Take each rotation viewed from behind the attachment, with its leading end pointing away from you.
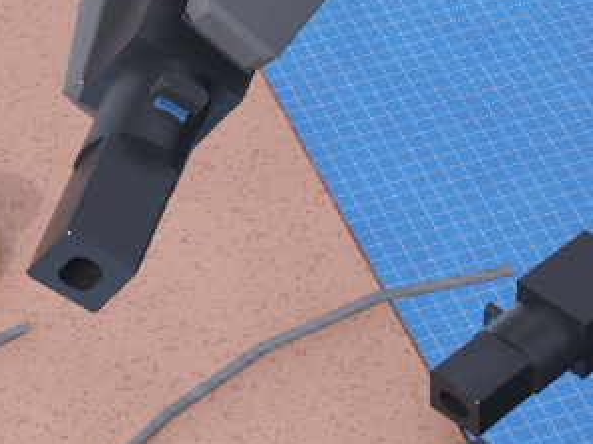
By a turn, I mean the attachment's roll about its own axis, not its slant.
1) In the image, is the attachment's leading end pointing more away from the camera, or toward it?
toward
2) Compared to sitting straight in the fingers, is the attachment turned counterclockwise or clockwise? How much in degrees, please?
11 degrees clockwise
